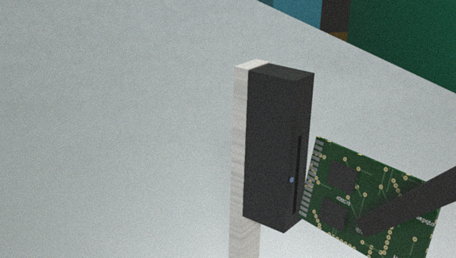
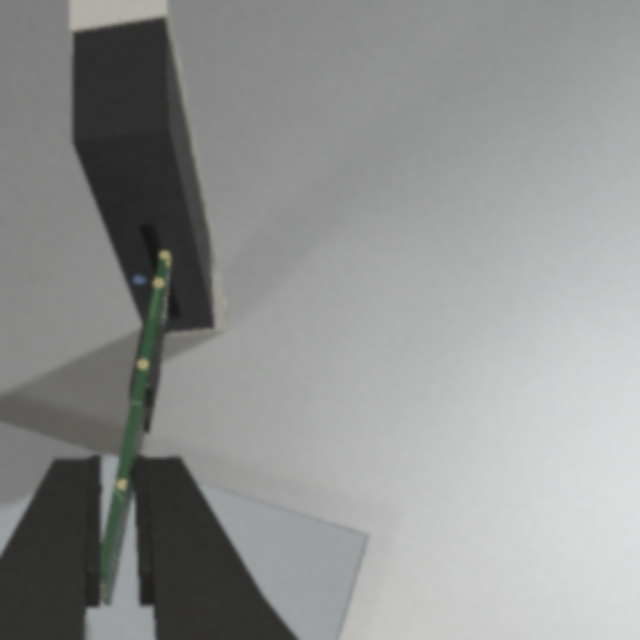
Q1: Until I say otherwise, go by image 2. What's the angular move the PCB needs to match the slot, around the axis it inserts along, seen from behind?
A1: 11 degrees counterclockwise
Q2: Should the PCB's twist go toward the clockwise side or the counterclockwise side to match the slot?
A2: counterclockwise
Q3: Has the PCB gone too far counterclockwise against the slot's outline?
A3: No
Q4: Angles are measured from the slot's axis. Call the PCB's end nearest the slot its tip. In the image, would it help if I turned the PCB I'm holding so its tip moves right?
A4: No
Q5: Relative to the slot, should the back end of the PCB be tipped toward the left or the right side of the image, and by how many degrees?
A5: Toward the right side, 12 degrees
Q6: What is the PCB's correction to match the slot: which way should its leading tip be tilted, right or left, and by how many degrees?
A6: Left, 12 degrees
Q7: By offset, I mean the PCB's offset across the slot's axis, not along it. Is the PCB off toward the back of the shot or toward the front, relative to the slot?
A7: Toward the front
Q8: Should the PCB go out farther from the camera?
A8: Yes
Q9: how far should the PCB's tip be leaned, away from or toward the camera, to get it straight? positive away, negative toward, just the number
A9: +2°
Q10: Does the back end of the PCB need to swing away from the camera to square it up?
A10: No
